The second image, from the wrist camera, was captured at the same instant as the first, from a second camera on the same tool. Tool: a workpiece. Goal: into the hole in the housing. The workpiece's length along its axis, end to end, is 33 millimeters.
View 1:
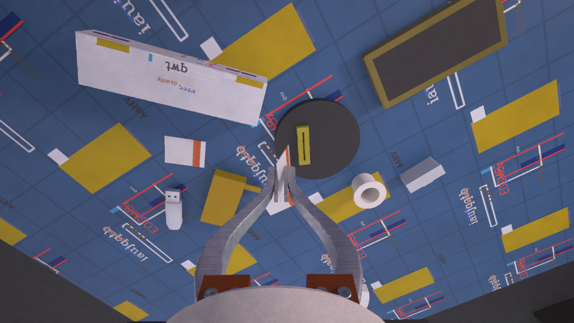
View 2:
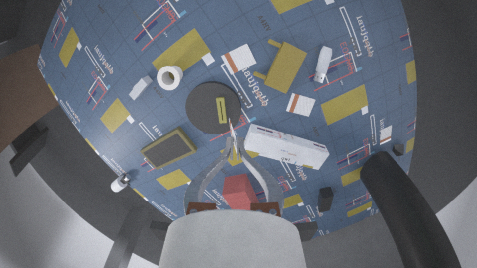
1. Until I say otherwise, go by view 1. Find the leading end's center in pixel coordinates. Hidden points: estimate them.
(289, 161)
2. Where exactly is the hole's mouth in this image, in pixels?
(303, 146)
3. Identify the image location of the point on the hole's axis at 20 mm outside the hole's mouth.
(307, 158)
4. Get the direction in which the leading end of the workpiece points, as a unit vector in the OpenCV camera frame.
[0.21, -0.39, 0.90]
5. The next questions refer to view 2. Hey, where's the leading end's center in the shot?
(230, 127)
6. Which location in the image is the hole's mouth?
(221, 111)
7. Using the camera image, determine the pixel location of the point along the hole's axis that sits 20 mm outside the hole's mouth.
(218, 118)
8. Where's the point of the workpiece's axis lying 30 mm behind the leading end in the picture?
(236, 146)
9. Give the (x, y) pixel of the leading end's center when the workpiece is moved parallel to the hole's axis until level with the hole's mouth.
(233, 114)
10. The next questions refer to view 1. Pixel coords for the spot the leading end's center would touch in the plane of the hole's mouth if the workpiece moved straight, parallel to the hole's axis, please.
(286, 143)
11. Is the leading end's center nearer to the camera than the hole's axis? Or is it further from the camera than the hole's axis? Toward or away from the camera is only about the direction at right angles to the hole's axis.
nearer
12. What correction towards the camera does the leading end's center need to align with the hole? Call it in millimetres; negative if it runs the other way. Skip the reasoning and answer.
-6.9
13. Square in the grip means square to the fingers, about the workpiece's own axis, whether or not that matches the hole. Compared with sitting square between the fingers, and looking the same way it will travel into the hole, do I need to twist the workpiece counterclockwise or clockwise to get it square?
clockwise
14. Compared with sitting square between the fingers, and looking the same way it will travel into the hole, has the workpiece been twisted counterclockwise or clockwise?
counterclockwise
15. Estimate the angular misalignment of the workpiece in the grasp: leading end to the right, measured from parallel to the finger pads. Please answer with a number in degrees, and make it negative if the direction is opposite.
12
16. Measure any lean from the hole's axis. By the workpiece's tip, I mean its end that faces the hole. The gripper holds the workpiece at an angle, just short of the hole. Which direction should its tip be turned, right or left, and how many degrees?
Left, 15 degrees
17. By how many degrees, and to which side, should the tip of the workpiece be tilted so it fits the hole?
15° to the left
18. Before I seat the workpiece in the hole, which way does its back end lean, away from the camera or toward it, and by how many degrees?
Toward the camera, by 9 degrees.
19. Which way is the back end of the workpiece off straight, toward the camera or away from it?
Toward the camera, by 9°.
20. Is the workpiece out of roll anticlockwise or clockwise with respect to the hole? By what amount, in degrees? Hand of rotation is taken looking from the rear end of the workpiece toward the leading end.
anticlockwise, 1 deg
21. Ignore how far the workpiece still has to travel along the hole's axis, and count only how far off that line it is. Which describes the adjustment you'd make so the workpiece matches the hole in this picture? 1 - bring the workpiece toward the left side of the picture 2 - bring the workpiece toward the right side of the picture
2
